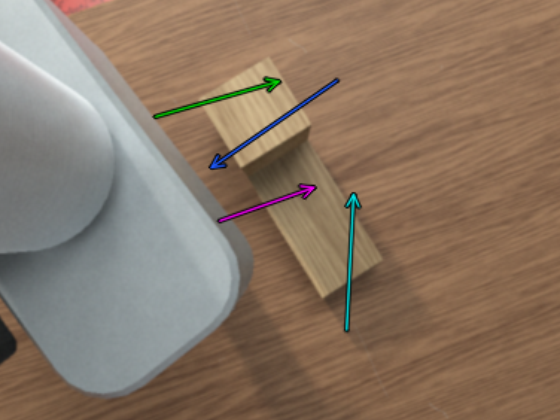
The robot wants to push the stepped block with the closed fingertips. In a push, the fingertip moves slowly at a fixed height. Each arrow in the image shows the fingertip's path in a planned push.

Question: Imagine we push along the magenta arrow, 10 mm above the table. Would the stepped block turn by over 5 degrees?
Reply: Yes
